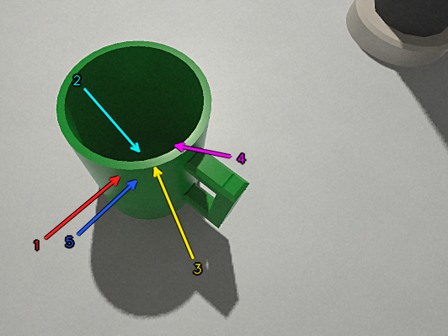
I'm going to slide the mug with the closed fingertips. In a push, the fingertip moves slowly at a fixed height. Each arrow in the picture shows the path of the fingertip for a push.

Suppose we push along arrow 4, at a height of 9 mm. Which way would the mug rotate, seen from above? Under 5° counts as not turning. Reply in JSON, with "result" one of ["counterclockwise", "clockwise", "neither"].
{"result": "counterclockwise"}
